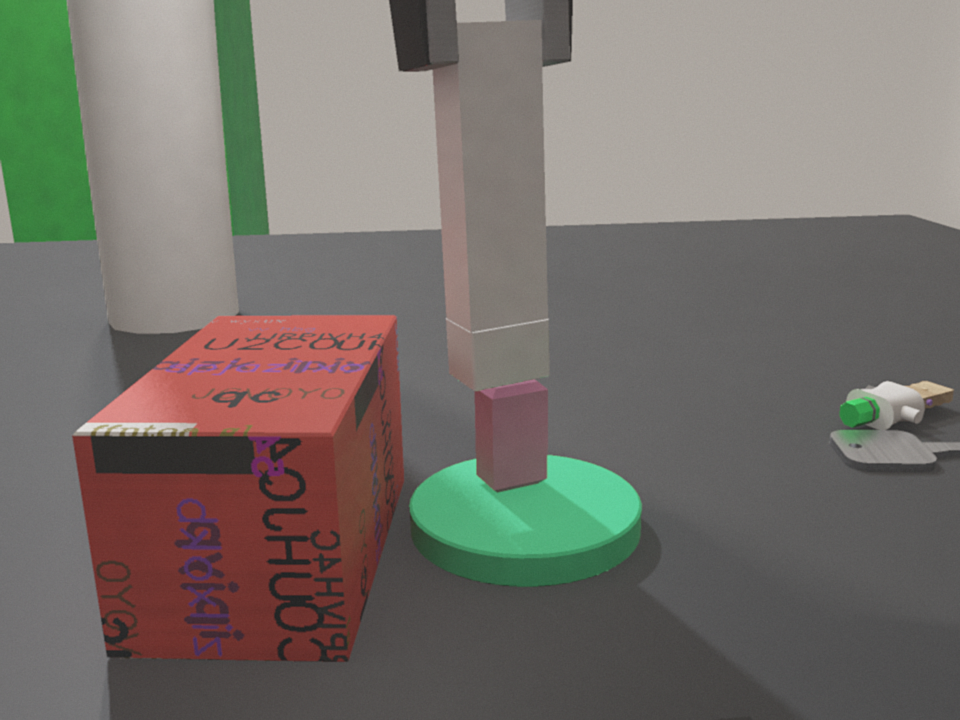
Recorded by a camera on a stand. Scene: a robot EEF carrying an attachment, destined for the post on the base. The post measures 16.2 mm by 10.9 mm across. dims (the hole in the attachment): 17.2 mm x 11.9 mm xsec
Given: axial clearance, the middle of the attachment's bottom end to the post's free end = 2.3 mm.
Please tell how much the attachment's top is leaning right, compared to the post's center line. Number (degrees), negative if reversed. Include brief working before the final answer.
Bottom at (499, 374)
50 mm back along its center line: (491, 182)
If it were straight, that would be at (496, 181)
The difference has a component of 5.2 px left
At about 4.08 px/mm, that's 5.2 / 4.08 = 1.3 mm
Its top leans asin(1.3 / 50) = 1° that way, so its bottom points right
Answer: -1

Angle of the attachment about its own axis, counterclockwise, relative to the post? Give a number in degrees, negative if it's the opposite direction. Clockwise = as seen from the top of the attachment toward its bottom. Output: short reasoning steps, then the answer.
Across its bottom, its midline runs from (460, 382) to (536, 367)
Matched to the post, that would run from (460, 382) to (536, 367)
So it's rolled about 0°
Answer: 0

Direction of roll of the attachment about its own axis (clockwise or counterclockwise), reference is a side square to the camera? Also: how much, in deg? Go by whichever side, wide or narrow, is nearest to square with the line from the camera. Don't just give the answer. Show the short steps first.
Across its bottom, its midline runs from (460, 382) to (536, 367)
Square to the camera, that would run from (456, 376) to (541, 373)
So it's rolled about 26° counterclockwise
Answer: counterclockwise, 26°

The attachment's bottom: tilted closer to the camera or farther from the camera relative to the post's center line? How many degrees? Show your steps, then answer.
If it were straight, the attachment would be seen about 72° from end-on
It's seen about 71° from end-on
Its top leans 72 - 71 = 1° closer to the camera, so its bottom points farther from the camera
Answer: farther, 1°

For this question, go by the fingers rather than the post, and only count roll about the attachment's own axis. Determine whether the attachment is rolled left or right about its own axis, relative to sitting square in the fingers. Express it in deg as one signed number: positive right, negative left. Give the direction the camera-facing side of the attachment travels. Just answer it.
0

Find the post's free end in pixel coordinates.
(510, 381)

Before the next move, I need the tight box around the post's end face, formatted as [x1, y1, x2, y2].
[484, 374, 537, 388]

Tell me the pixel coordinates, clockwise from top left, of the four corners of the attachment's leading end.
(447, 373), (521, 359), (551, 376), (474, 392)

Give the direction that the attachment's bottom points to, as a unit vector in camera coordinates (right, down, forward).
[0.04, 0.95, 0.31]

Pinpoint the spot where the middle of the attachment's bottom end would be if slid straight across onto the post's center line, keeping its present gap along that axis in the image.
(510, 372)

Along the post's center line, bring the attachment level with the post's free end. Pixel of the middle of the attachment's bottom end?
(499, 383)
